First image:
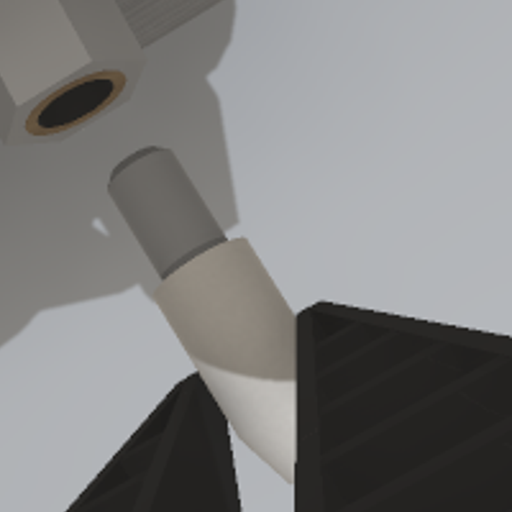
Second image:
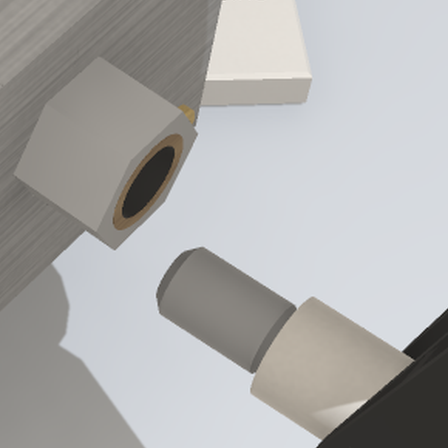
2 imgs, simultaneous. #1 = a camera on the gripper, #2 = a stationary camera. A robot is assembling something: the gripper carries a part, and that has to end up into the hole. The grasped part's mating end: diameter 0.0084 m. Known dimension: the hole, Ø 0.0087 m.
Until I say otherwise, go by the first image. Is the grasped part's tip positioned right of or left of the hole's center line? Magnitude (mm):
2 mm right

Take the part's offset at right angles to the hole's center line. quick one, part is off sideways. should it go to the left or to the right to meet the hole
to the left

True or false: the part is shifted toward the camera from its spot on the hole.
False

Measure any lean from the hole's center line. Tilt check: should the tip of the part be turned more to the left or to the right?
right

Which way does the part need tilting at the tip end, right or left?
Right

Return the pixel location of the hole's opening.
(75, 103)

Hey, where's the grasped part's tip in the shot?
(134, 162)

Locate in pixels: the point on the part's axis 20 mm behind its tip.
(228, 315)

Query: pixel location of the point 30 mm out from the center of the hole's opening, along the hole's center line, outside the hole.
(215, 359)

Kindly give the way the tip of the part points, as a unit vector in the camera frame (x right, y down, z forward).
[-0.52, -0.84, 0.14]

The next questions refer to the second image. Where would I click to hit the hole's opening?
(148, 182)

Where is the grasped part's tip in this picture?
(172, 274)

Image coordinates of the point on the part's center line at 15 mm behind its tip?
(291, 351)

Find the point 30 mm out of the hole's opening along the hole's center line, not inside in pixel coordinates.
(392, 347)

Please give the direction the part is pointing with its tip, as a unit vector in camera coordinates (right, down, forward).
[-0.80, -0.52, 0.29]

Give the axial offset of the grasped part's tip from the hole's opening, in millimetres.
4

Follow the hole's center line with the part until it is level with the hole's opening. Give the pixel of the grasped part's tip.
(139, 251)

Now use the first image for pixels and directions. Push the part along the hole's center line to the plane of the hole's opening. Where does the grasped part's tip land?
(115, 128)

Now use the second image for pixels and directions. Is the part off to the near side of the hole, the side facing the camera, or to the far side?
far

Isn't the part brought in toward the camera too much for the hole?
No

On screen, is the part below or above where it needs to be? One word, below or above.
below
